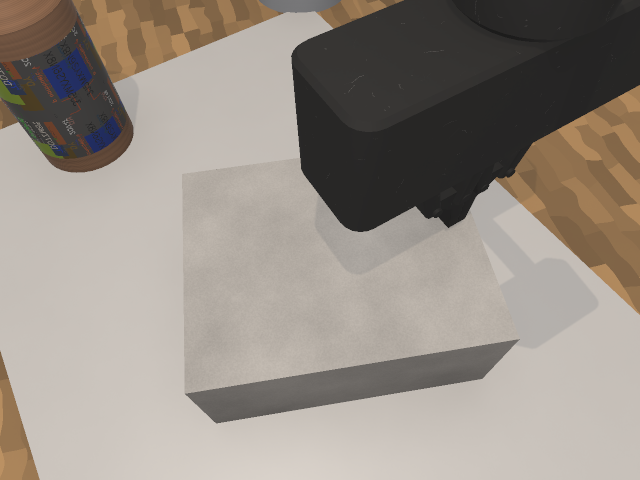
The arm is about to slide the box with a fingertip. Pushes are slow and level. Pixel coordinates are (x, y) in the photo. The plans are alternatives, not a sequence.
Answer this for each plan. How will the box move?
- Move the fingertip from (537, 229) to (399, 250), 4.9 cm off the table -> It slides along with almost no turn.
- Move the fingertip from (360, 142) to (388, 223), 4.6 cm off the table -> It slides, and turns clockwise by about 15° (seen from above).
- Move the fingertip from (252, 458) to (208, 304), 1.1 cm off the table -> It slides, and turns clockwise by about 40° (seen from above).
